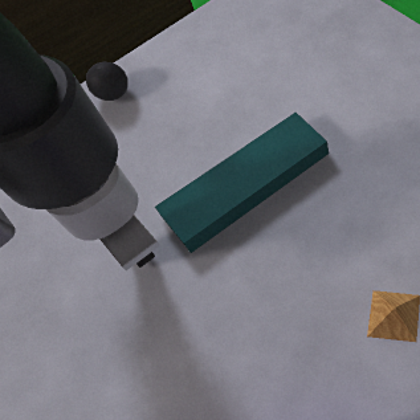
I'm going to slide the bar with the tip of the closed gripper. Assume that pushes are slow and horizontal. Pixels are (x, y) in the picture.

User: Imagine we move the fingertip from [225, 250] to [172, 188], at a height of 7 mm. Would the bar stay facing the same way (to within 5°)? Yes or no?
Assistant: No
